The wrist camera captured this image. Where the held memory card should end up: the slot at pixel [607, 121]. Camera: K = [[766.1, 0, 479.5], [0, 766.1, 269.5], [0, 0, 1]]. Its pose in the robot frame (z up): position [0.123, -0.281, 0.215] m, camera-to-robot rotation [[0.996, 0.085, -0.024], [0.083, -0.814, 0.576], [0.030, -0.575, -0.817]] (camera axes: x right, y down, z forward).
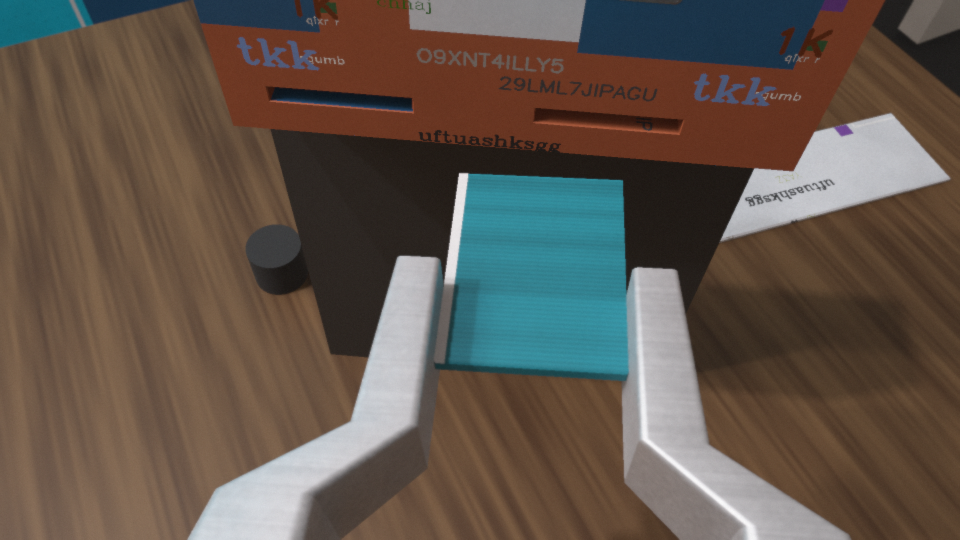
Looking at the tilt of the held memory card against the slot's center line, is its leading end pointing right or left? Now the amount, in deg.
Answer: 0°
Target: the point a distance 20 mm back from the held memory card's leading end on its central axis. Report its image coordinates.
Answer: (534, 292)
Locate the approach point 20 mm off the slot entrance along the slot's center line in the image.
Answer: (609, 211)
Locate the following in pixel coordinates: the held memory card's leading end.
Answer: (540, 180)
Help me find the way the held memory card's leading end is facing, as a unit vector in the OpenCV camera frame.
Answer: [0.08, -0.81, 0.58]
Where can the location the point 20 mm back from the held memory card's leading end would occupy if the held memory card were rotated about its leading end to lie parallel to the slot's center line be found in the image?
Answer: (534, 292)
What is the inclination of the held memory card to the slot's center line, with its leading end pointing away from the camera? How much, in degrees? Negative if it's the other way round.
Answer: 0
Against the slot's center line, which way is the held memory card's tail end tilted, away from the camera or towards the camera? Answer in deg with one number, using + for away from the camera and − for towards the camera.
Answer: 0
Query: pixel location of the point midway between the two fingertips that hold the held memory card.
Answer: (534, 293)
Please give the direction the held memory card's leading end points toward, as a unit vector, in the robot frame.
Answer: [0.00, 1.00, -0.01]
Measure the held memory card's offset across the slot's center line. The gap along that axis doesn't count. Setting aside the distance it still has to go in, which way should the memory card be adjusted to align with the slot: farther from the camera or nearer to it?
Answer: Farther
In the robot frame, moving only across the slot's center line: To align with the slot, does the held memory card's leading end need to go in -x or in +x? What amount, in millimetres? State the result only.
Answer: 11.5 mm +x
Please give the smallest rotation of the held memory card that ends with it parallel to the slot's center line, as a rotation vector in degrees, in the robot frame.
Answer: [0, 0, 0]
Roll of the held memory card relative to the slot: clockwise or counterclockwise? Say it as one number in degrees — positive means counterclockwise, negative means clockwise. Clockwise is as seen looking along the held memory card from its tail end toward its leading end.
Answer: 3
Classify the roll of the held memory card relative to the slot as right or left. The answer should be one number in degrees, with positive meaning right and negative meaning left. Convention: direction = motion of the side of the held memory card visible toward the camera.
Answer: -3
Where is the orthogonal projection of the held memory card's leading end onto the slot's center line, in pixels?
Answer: (609, 216)
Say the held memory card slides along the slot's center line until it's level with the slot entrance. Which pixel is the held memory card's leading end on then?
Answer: (545, 84)
